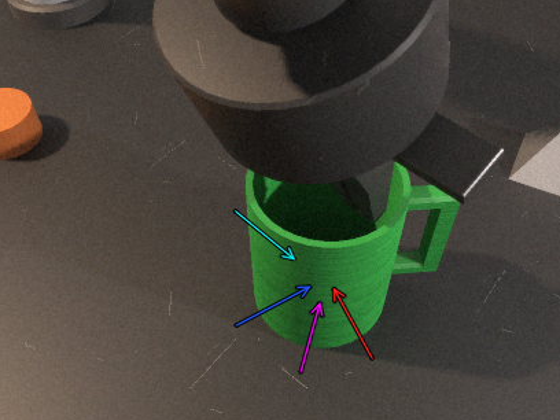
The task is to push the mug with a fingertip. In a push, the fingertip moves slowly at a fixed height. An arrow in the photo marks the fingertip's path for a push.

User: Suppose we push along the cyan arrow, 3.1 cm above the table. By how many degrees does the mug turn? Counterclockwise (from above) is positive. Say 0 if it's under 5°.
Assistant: 25
